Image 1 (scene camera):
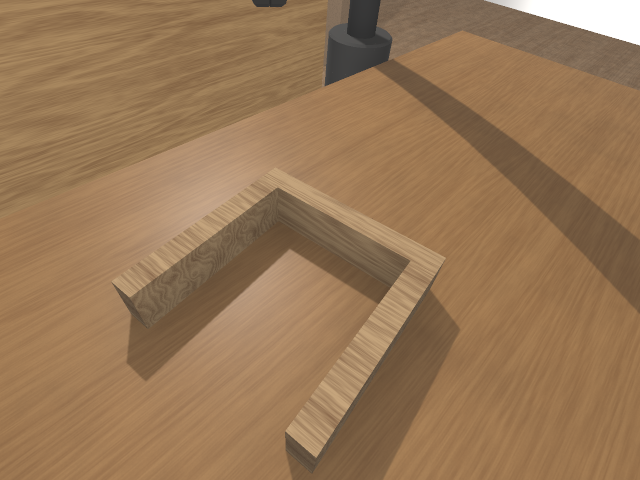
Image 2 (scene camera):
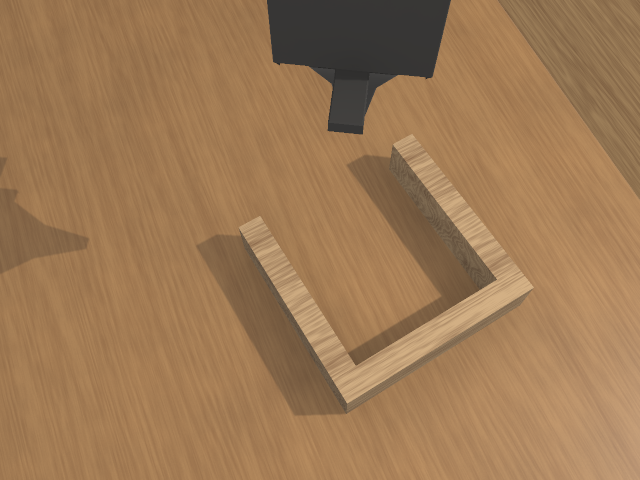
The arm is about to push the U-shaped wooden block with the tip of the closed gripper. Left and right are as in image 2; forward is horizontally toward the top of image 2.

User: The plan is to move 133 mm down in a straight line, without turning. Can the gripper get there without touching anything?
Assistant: Yes
